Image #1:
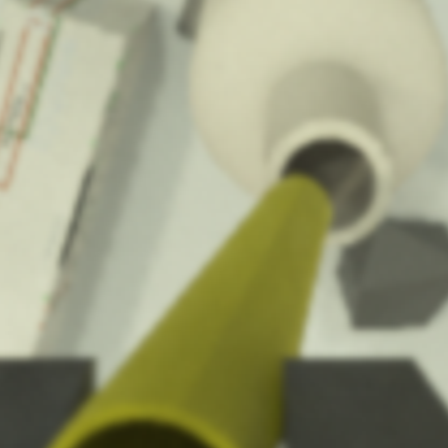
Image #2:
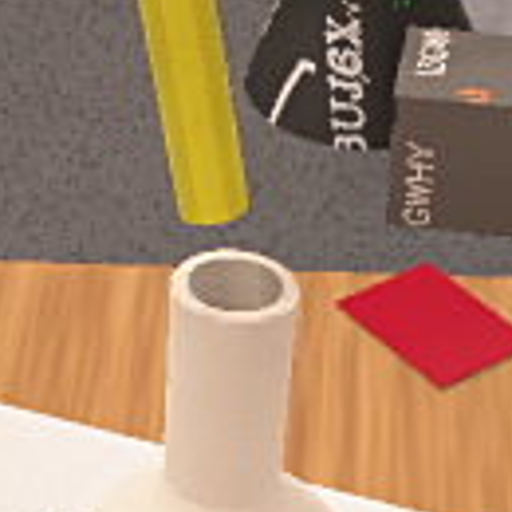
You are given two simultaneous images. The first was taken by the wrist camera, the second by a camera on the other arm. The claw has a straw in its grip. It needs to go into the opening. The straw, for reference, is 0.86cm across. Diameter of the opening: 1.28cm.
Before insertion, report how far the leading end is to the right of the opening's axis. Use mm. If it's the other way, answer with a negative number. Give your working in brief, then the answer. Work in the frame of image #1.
Leading end at [295, 212], opening at [327, 185]
Gap along the axis ≈ 12.2 mm
Pushed straight in, it lands at [294, 180]
Its miss has a component of 33.0 px left
Scale that way ≈ 7.83 px/mm
Offset = 33.0 / 7.83 = 4.2 mm
=> -4.2
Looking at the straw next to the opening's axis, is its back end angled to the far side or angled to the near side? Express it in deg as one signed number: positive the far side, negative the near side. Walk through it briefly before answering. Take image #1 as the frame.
Leading end at [295, 212]
50 mm back along its center line: [270, 263]
If it were straight, that would be at [300, 400]
The difference has a component of 130.5 px to the near side
At about 10.39 px/mm, that's 130.5 / 10.39 = 12.6 mm
Its back end leans asin(12.6 / 50) = 15° that way, so its leading end points to the far side
=> -15
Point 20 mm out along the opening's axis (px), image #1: [332, 241]
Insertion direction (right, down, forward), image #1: [0.01, -0.44, 0.90]
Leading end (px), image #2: [214, 209]
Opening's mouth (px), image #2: [235, 284]
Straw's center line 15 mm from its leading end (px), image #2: [193, 90]
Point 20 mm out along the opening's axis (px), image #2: [245, 143]
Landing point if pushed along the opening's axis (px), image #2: [209, 294]
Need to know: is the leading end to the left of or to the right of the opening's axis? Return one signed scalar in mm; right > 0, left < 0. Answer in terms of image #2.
-3.3
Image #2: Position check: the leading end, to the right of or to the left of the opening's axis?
Left
